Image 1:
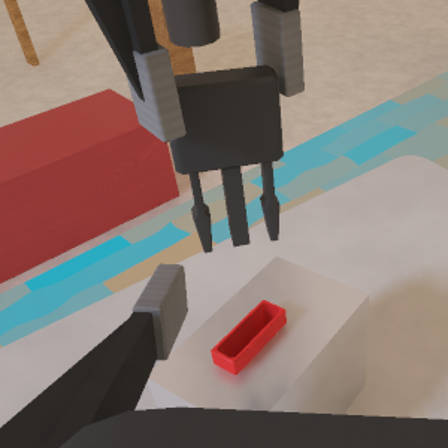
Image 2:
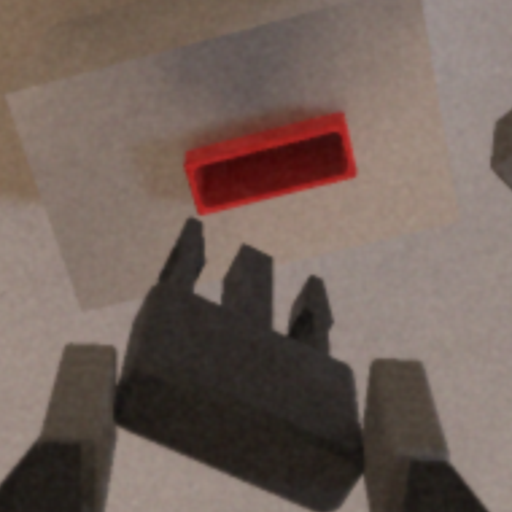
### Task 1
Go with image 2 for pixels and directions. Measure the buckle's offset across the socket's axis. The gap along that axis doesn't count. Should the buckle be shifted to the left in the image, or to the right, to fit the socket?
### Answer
It should be shifted to the right.

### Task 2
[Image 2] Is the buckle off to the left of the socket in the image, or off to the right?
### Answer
It's off to the left.

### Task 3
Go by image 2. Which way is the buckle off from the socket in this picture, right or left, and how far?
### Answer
Left, 4 mm

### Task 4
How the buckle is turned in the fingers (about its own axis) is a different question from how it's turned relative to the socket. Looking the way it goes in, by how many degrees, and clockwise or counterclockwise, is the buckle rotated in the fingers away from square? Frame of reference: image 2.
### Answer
It's rotated 23° clockwise away from square.

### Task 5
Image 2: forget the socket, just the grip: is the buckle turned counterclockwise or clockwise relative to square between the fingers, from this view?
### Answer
clockwise

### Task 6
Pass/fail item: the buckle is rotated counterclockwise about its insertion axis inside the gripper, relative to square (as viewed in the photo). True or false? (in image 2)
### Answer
False

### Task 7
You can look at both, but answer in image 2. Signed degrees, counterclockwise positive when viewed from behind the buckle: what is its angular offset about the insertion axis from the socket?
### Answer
-41

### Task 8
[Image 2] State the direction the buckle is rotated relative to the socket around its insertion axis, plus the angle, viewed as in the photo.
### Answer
clockwise, 41°

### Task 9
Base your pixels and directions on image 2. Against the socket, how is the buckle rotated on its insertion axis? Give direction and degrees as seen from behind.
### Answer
Clockwise 41°

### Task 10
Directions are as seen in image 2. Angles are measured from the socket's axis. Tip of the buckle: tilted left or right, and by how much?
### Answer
Right by 2°

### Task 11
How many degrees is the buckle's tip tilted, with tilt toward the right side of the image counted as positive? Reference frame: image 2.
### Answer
2°

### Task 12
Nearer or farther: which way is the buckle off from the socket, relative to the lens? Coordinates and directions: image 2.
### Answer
Farther
